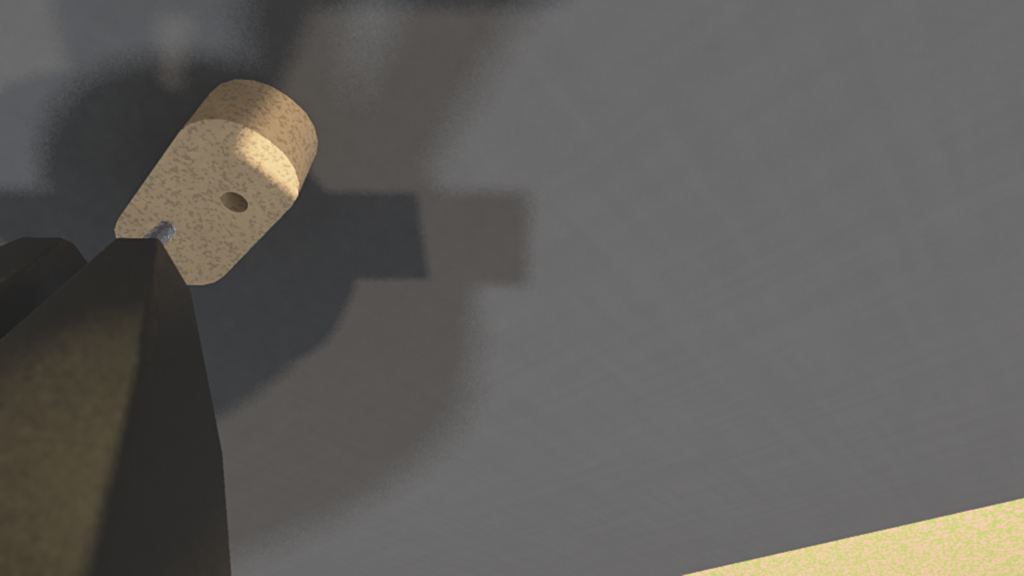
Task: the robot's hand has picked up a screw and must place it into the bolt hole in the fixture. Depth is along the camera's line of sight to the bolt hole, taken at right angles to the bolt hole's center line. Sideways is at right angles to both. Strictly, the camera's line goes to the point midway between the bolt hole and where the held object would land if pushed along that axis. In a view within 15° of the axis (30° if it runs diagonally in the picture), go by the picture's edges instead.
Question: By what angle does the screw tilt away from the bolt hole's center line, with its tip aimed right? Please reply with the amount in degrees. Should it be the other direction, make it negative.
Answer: 7

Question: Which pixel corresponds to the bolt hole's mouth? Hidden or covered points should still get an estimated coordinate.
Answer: (234, 202)

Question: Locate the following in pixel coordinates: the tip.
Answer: (167, 227)

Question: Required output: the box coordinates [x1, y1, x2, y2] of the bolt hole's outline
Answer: [221, 191, 248, 212]

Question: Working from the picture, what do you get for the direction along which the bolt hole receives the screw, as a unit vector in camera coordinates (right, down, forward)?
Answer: [0.00, -0.72, 0.69]

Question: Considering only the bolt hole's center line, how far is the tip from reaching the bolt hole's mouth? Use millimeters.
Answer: 7.2 mm

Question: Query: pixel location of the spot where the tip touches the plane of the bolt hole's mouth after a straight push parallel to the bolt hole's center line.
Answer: (184, 202)

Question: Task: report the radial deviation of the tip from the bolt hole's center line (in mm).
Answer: 9.0 mm
